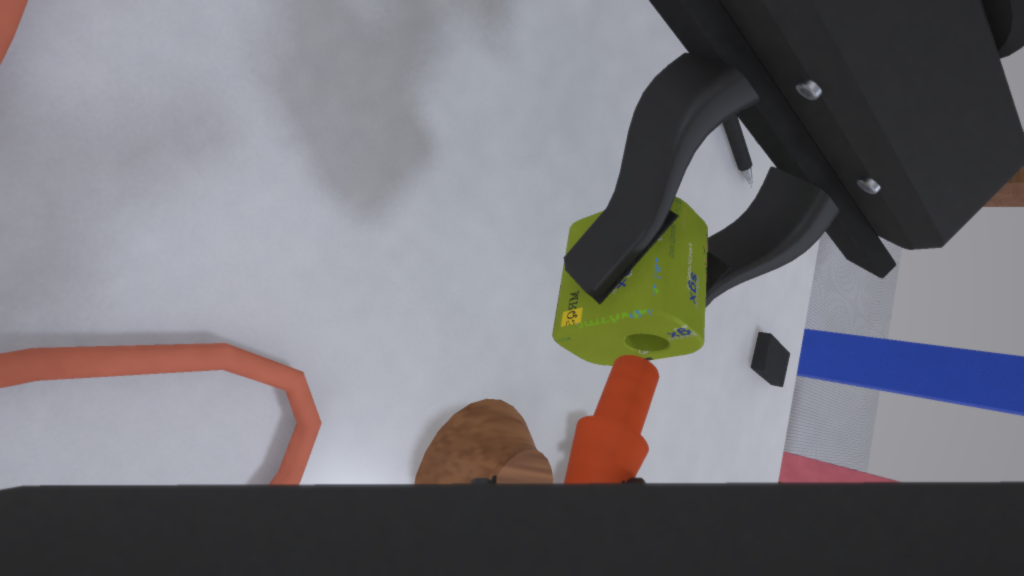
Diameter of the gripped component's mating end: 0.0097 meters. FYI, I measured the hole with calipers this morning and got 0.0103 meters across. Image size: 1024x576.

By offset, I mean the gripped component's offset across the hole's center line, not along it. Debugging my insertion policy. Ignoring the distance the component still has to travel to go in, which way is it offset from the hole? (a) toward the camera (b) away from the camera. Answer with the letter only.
a

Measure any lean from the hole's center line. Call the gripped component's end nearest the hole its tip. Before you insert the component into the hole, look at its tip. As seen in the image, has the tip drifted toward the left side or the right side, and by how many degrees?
The right side, 12 degrees

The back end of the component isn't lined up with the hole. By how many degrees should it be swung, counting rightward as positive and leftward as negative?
+12°

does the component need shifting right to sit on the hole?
yes

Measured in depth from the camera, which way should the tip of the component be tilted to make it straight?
Toward the camera

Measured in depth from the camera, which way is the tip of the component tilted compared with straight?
Away from the camera

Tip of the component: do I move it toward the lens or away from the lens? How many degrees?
Toward the lens, 13°
